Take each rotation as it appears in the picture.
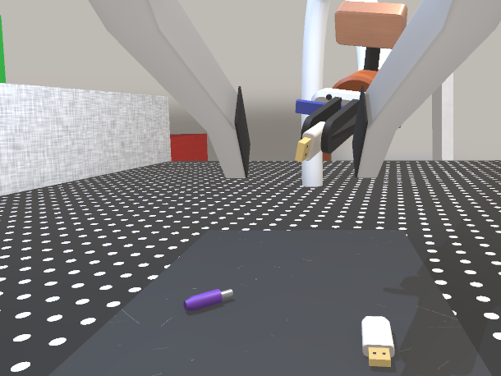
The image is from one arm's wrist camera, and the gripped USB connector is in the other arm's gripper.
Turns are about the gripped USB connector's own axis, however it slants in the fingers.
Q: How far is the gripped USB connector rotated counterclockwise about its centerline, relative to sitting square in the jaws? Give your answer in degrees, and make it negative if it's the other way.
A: -7
